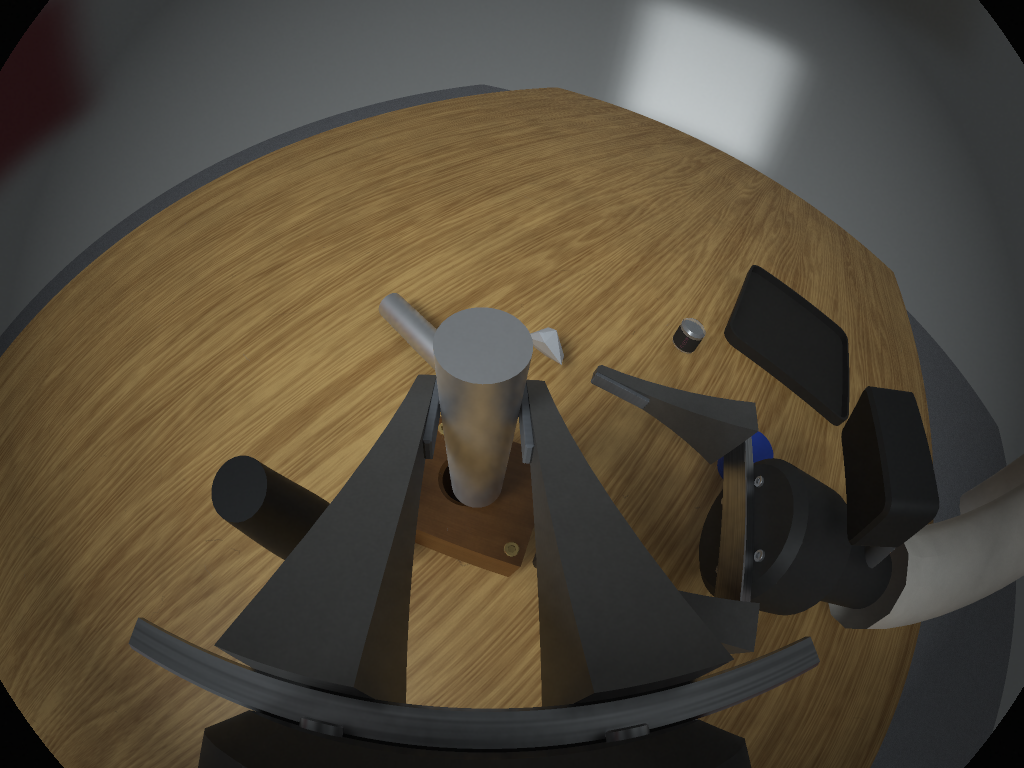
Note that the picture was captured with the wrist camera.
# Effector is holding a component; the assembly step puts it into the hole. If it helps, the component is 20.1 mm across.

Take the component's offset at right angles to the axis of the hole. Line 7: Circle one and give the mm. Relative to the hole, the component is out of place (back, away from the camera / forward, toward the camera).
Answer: Forward, toward the camera, 3.4 mm
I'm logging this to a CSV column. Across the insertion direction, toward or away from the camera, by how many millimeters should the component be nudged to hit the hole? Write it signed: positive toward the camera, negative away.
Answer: -3.4
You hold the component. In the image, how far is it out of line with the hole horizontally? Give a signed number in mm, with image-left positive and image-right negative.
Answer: -3.9 mm
